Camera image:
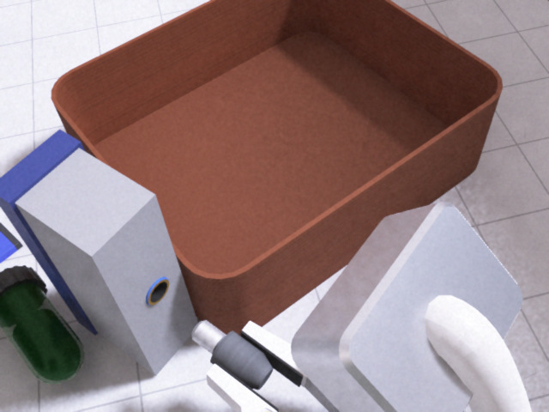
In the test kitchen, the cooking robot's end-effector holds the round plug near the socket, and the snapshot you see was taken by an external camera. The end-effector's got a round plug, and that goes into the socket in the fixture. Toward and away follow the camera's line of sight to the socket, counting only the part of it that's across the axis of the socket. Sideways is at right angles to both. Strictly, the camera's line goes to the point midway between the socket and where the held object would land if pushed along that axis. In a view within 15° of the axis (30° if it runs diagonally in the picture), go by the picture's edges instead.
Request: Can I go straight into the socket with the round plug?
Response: No. Swing the round plug's back end 7° toward the viewer, pivoting on its tip. Shift the round plug 3.3 mm toward the top of the picture and 4.6 mm toward the viewer. Then slide it straight in.
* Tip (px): (196, 328)
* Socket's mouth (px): (158, 292)
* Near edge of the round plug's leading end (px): (195, 326)
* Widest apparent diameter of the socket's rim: 24 px
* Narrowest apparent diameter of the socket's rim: 11 px
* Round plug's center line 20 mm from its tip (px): (233, 355)
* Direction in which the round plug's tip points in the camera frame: [-0.80, -0.52, 0.29]
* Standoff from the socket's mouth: 22.8 mm
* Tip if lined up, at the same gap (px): (197, 319)
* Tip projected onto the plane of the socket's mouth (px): (158, 301)
